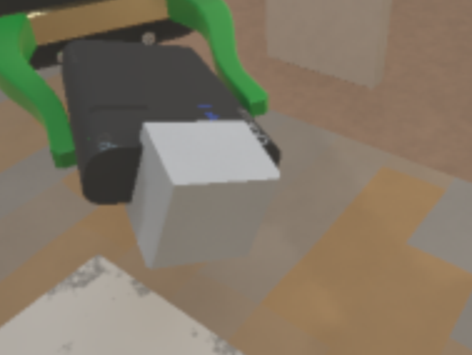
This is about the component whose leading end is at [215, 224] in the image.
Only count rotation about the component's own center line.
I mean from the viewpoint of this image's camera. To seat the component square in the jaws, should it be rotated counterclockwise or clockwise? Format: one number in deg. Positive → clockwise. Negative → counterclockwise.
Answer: -19

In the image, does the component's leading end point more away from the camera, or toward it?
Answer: Toward
